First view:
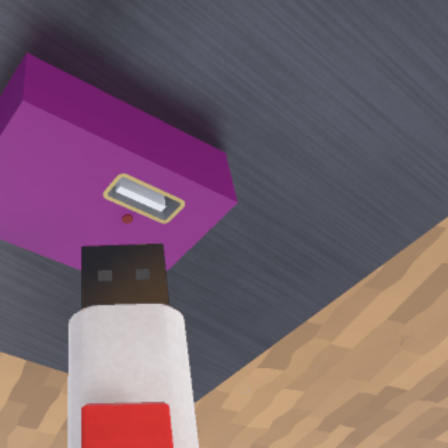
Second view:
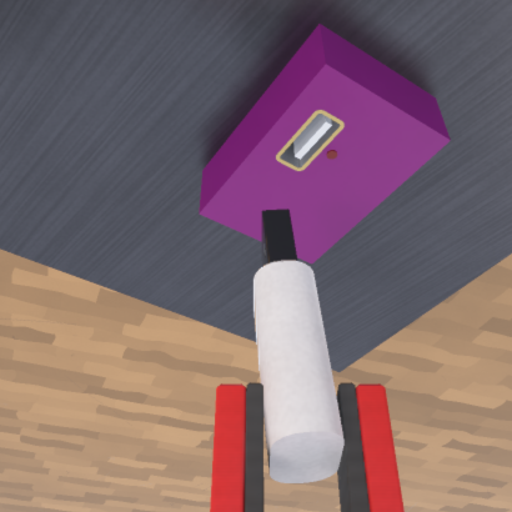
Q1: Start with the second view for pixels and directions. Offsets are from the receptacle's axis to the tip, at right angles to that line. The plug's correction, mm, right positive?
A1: 7.1 mm
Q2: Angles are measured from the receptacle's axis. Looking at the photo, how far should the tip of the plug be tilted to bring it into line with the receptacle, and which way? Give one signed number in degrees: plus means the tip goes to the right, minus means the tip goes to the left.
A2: 4°
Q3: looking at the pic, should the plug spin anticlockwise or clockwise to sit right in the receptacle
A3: clockwise
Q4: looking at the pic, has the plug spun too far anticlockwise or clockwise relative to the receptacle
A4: anticlockwise
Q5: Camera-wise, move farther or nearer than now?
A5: Nearer
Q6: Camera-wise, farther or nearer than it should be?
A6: Farther
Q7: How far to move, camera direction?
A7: 4.1 mm toward the camera.
